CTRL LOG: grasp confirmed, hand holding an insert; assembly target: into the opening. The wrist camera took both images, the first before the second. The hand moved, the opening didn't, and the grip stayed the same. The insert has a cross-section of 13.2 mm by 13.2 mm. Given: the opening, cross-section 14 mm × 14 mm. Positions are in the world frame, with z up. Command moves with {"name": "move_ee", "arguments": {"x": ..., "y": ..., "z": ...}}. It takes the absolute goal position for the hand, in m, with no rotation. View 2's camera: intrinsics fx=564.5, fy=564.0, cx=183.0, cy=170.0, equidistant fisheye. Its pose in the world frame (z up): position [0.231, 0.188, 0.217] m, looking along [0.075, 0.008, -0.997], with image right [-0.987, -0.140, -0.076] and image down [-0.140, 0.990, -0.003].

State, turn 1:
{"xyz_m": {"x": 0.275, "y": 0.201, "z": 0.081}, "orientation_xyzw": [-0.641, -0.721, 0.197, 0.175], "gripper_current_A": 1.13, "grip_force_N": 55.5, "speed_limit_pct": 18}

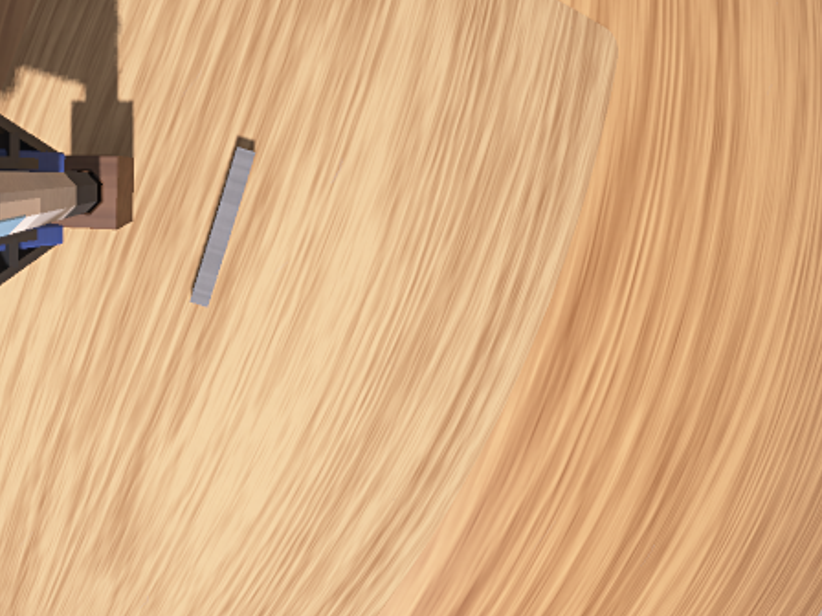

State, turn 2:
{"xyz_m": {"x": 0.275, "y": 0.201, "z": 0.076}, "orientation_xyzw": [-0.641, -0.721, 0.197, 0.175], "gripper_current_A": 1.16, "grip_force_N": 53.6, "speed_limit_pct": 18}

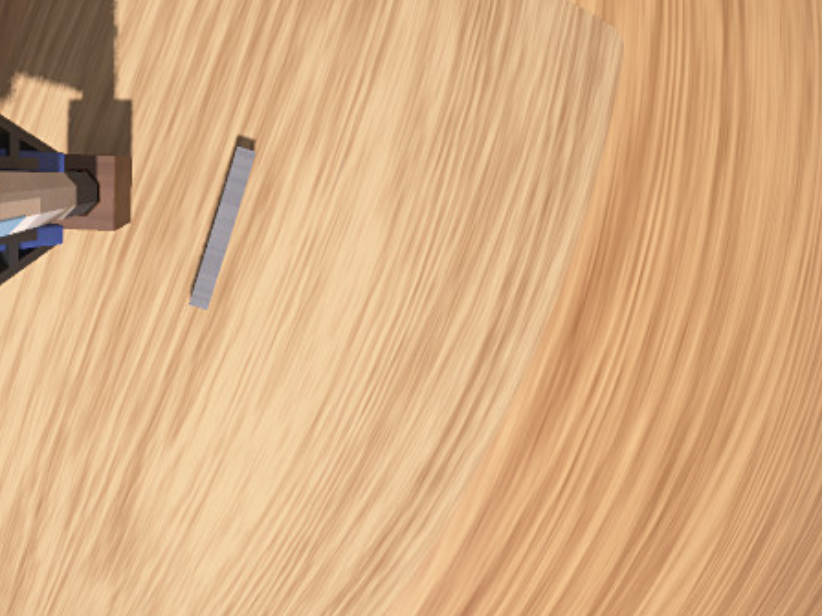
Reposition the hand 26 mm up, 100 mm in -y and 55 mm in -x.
{"name": "move_ee", "arguments": {"x": 0.220, "y": 0.101, "z": 0.102}}
